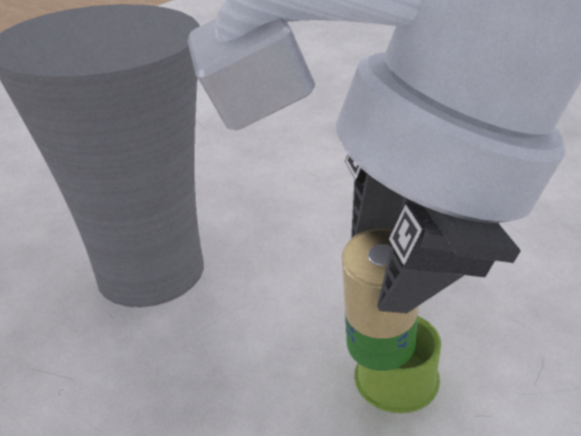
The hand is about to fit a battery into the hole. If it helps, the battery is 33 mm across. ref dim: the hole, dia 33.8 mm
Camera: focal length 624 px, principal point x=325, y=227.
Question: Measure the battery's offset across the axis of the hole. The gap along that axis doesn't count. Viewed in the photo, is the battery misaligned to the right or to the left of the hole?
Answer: Left
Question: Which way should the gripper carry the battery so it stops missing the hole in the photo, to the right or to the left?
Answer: It should carry it to the right.
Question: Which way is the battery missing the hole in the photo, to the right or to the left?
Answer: It's missing it to the left.
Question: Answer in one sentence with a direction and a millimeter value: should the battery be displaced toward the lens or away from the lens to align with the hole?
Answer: It should be displaced 4.9 mm away from the lens.
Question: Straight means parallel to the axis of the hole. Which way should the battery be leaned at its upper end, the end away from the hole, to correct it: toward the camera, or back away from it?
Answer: Back away from it
